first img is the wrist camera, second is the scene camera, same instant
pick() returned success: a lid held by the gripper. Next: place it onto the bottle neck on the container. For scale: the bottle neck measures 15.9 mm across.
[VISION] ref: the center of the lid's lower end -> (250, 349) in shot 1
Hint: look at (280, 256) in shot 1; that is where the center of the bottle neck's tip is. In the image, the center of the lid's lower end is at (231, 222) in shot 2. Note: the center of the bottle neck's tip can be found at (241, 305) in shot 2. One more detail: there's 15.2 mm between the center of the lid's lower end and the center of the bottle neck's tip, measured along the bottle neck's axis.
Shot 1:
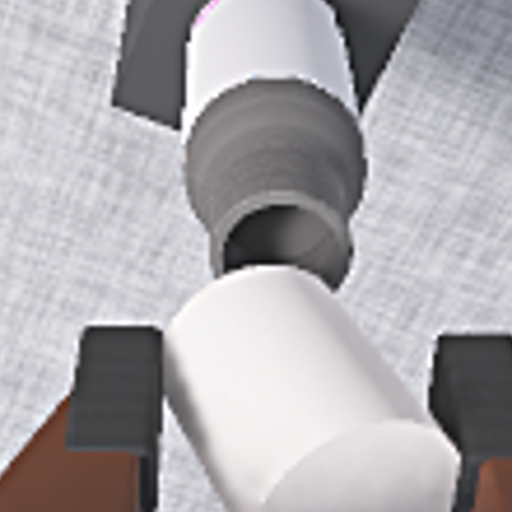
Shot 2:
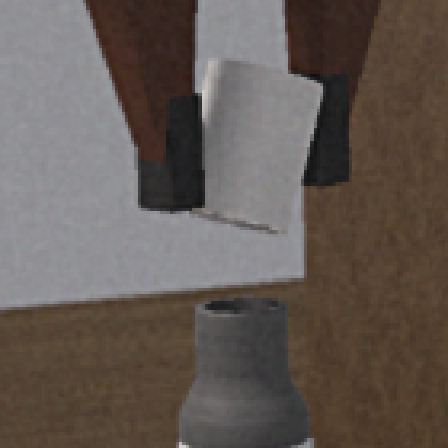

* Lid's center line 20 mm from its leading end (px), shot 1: (331, 471)
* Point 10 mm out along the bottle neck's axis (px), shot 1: (284, 306)
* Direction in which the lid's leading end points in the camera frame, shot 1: [-0.35, -0.56, 0.75]
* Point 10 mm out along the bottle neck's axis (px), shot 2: (239, 247)
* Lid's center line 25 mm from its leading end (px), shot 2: (265, 79)
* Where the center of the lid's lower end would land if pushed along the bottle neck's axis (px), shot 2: (233, 309)
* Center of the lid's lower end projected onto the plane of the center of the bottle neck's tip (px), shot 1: (248, 271)
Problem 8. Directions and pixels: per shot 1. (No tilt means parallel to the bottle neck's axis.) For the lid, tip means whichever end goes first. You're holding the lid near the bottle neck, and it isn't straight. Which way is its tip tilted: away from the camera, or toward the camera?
toward
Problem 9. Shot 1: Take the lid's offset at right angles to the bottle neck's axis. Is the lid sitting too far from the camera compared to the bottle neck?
Yes
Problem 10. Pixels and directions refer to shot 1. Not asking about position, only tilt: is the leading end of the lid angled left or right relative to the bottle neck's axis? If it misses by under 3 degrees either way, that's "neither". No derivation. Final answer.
Left
